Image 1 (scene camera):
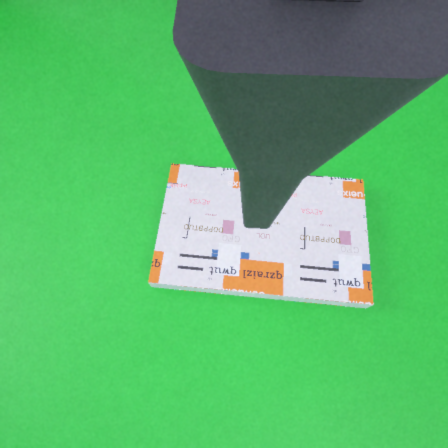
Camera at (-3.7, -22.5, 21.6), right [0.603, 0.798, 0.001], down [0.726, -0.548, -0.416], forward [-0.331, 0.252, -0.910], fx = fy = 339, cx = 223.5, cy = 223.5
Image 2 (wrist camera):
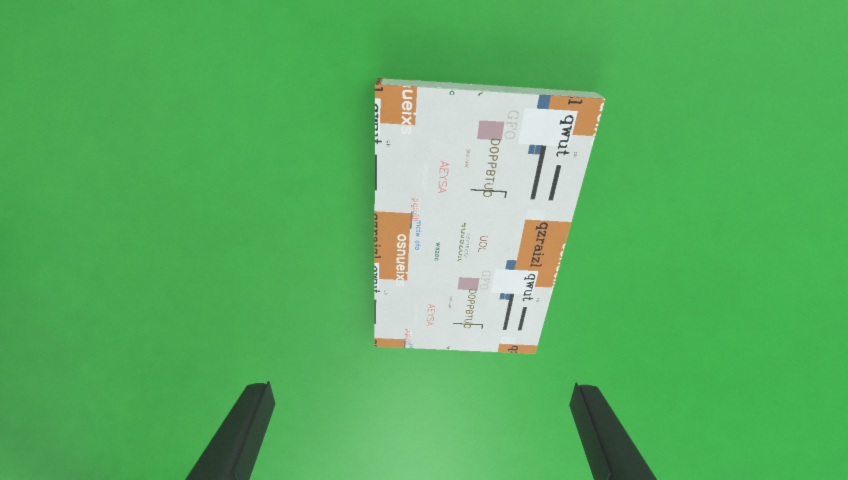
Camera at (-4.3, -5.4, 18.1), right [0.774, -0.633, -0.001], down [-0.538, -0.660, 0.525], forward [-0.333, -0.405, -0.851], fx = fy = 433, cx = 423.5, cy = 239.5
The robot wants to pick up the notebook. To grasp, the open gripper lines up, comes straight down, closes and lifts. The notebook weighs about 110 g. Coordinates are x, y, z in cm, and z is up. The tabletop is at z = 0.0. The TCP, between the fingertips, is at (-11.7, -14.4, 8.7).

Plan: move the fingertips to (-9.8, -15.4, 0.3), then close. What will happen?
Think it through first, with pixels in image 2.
Open fingertips: (366, 244) and (567, 245)
Their height above the table: 0.3 cm
Way in: clear.
The fingers overlap it by 0.9 cm from their tips.
Width at the pads: 8.8 cm
Once gripped, the pads press on it head-on.
Weight: about 110 g
Center of mass: (468, 237), 0.7 cm horizontally from the middle of where it's gripped
The pads can hold that.
Answer: It's held firmly, and lifts cleanly.
